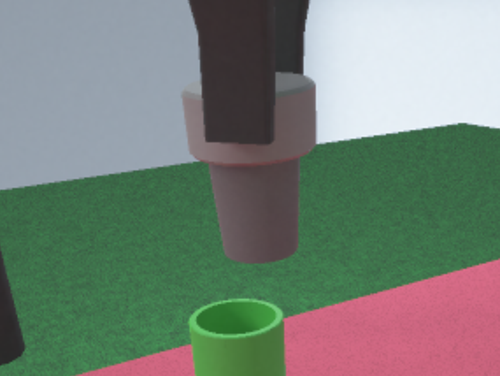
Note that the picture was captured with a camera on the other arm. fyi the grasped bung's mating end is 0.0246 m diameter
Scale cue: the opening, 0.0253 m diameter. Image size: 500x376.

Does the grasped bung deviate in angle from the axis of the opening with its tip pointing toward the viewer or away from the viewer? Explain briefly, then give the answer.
If it were straight, the grasped bung would be seen about 72° from end-on
It's seen about 68° from end-on
Its tail end leans 72 - 68 = 4° toward the viewer, so its tip points away from the viewer
So: Away
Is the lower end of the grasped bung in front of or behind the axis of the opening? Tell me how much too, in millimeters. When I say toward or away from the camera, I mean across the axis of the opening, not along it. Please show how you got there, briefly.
Tip at [261, 248], opening at [236, 316]
Gap along the axis ≈ 22.3 mm
Pushed straight in, it lands at [265, 317]
Its miss has a component of 2.8 px toward the viewer
Scale that way ≈ 1.31 px/mm
Offset = 2.8 / 1.31 = 2.1 mm
So: In front, 2.1 mm
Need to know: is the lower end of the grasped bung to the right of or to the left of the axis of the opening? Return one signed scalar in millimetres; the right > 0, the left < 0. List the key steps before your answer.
Tip at [261, 248], opening at [236, 316]
Gap along the axis ≈ 22.3 mm
Pushed straight in, it lands at [265, 317]
Its miss has a component of 28.7 px to the right
Scale that way ≈ 3.2 px/mm
Offset = 28.7 / 3.2 = 9.0 mm
So: 9.0
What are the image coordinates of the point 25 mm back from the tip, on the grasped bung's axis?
[254, 162]
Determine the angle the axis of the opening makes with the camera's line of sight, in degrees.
66°
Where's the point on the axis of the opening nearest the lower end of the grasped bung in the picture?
[230, 248]
